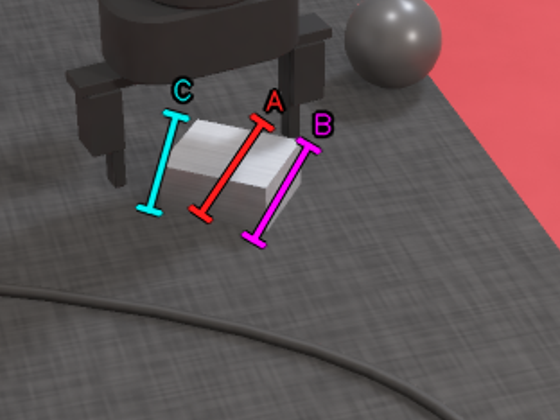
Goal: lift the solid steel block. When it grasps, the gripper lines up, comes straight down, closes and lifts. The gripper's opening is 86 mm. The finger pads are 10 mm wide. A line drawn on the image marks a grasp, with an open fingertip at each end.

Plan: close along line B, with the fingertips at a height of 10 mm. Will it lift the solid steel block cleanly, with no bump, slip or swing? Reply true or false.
true
